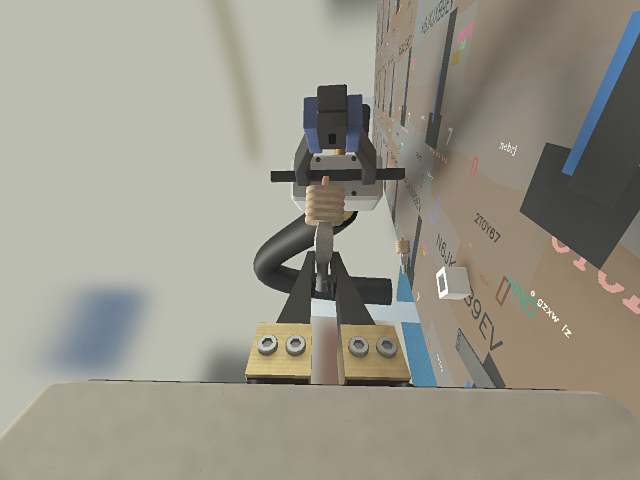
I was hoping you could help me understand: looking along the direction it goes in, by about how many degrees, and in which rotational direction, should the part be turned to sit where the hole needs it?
10° counterclockwise
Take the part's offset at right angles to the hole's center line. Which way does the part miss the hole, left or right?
left
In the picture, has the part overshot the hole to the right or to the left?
It has overshot to the left.
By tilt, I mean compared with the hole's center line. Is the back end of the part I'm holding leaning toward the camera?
No.
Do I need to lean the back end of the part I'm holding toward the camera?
Yes.
